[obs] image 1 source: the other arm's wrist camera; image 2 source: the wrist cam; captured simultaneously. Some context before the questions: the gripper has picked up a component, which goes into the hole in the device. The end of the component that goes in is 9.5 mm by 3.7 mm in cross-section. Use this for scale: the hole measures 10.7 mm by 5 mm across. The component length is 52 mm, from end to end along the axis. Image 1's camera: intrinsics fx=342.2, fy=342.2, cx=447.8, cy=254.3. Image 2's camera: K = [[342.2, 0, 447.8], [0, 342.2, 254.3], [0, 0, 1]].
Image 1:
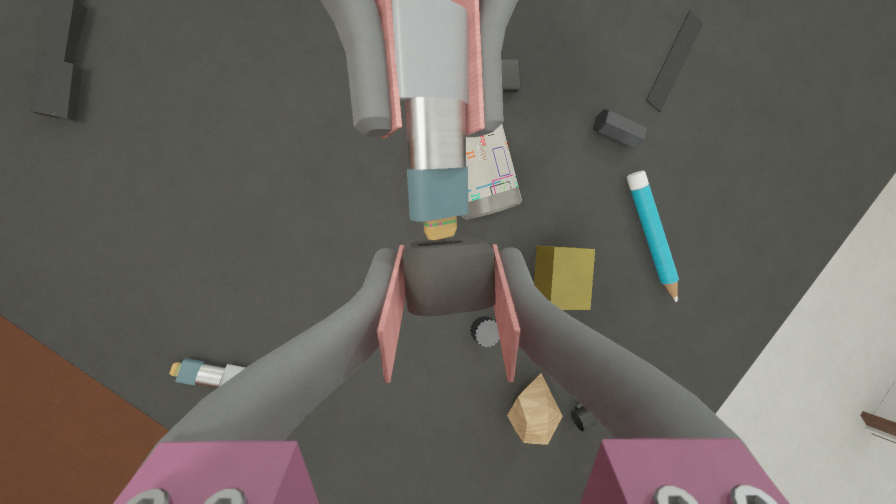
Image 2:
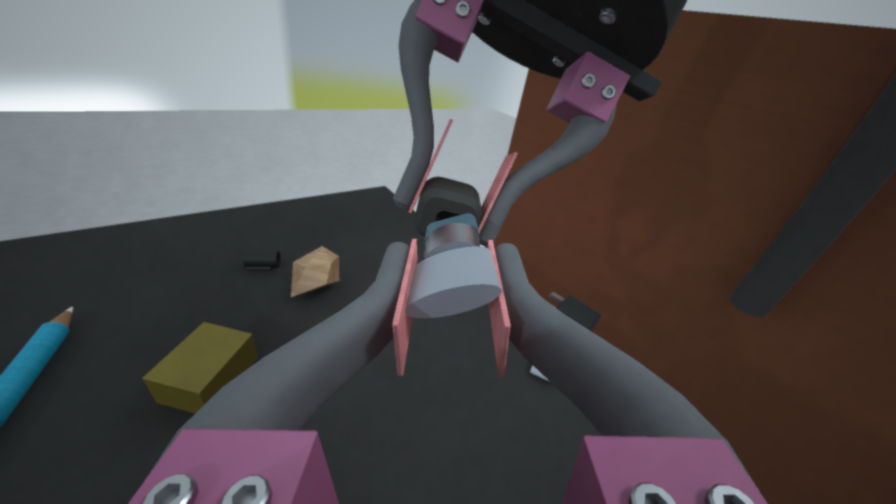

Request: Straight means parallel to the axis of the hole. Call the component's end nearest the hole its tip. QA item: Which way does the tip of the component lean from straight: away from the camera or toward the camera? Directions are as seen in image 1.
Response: The tip leans 6° away from the camera.

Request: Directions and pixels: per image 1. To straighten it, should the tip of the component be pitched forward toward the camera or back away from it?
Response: The tip should be pitched forward toward the camera.

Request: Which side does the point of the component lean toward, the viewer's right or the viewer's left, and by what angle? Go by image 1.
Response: The viewer's left, 2°
